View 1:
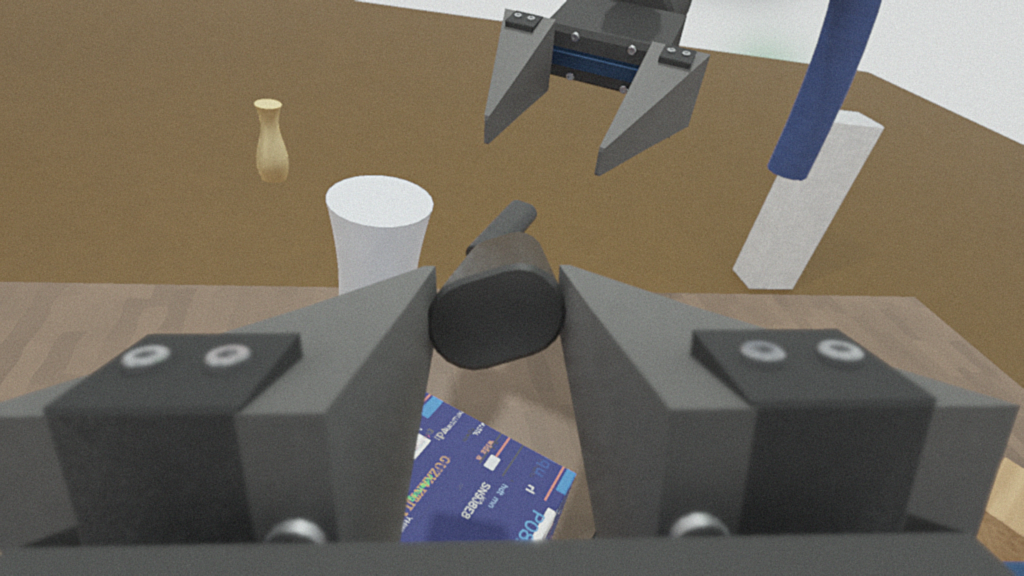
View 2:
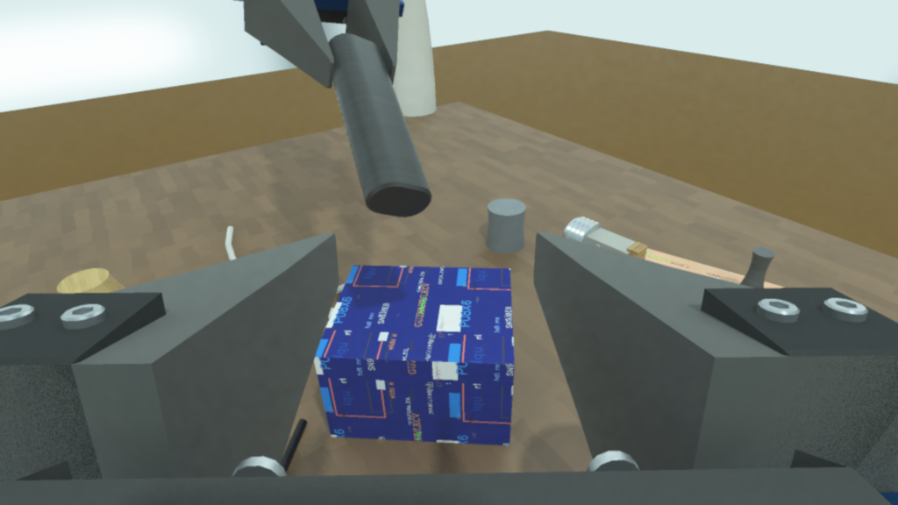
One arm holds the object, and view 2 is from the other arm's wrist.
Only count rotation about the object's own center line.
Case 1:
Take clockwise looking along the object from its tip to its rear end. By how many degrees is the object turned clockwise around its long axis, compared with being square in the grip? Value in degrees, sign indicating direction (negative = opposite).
17

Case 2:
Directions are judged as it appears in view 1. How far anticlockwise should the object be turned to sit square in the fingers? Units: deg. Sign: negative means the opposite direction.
-17
